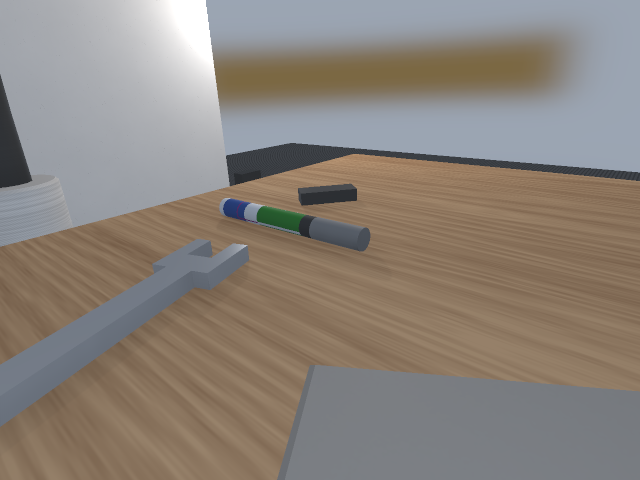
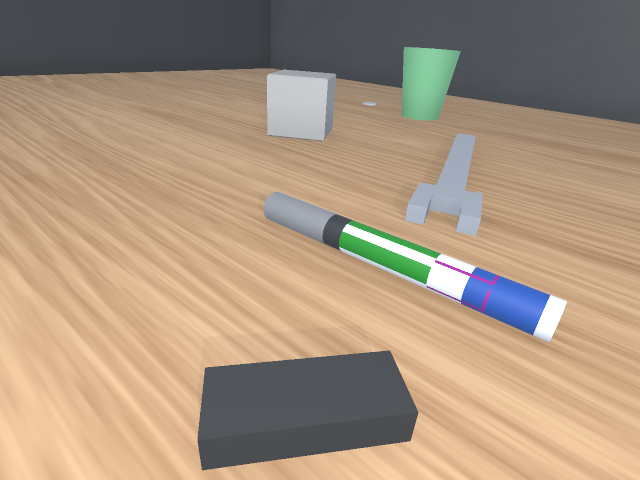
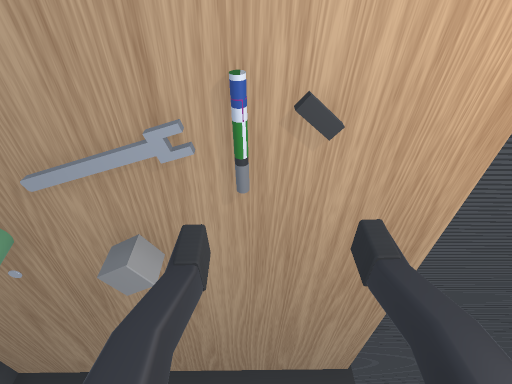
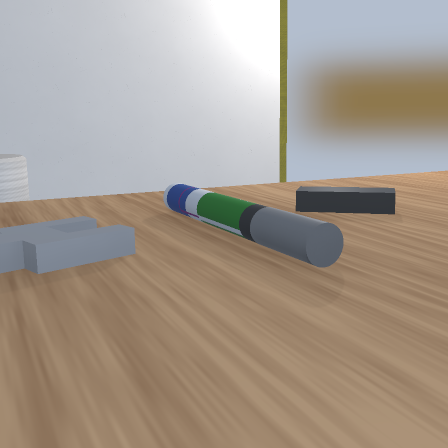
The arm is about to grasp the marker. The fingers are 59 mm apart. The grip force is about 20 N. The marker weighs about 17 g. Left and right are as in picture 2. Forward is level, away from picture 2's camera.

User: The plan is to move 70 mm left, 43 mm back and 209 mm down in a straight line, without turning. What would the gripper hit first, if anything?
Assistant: The eraser
